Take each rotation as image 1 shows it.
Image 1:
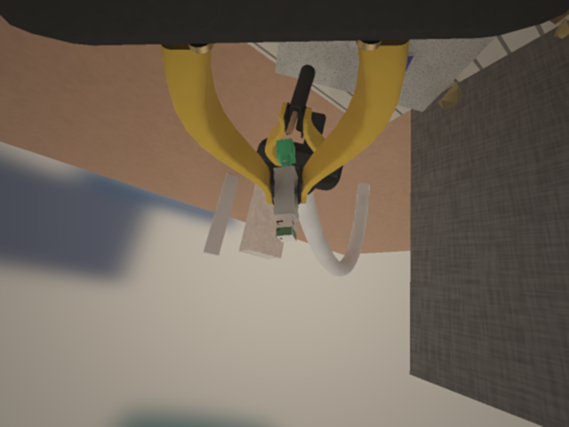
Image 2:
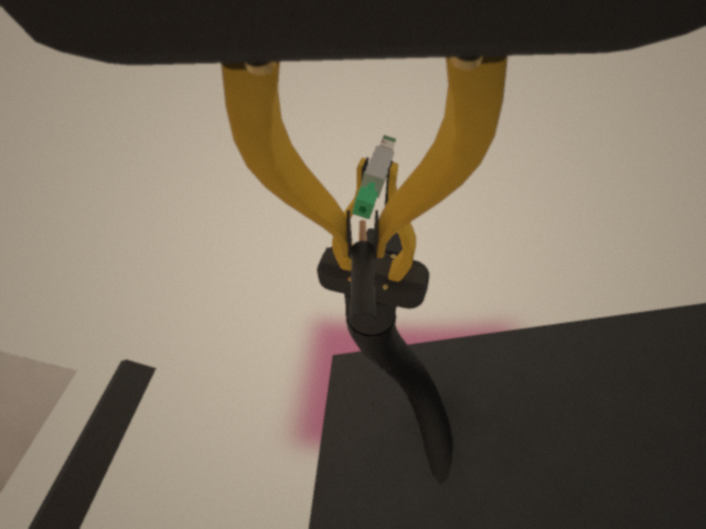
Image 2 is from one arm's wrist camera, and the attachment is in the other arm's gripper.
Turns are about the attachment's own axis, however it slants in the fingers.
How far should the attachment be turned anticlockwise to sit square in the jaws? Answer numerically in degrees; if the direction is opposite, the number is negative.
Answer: -11
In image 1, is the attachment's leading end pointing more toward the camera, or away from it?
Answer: Away
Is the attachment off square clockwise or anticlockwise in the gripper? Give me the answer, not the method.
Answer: Anticlockwise
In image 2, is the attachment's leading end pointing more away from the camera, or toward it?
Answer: Toward
